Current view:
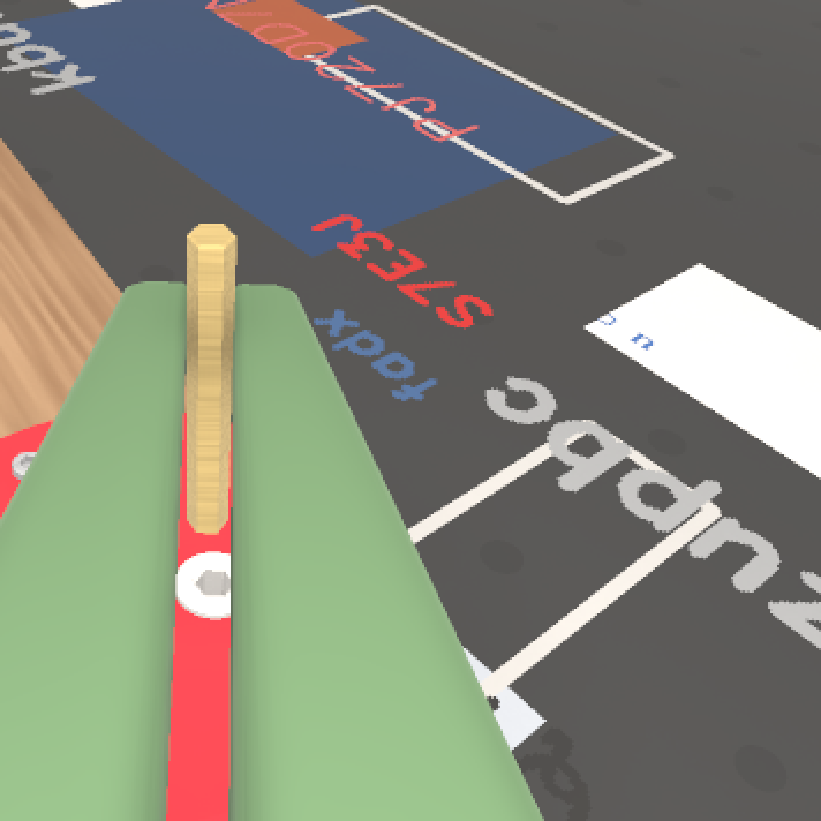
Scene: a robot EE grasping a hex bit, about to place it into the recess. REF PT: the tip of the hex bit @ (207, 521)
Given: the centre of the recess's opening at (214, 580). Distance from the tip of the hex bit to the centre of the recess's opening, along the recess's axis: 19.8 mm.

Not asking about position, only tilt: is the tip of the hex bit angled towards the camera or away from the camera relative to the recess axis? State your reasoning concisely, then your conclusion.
If it were straight, the hex bit would be seen about 43° from end-on
It's seen about 41° from end-on
Its rear end leans 43 - 41 = 2° towards the camera, so its tip points away from the camera
=> away
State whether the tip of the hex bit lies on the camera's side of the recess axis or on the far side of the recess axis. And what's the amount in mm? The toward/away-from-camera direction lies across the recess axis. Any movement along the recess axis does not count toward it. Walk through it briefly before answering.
Tip at (207, 521), recess at (214, 580)
Gap along the axis ≈ 19.8 mm
Pushed straight in, it lands at (196, 653)
Its miss has a component of 74.0 px towards the camera
Scale that way ≈ 7.46 px/mm
Offset = 74.0 / 7.46 = 9.9 mm
=> camera's side, 9.9 mm
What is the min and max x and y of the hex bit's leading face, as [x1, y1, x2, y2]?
[188, 508, 226, 534]
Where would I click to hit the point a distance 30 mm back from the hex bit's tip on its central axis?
(211, 263)
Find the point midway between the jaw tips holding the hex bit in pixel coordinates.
(210, 303)
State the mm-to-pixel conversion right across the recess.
9.0
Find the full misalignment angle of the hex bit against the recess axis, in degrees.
4°
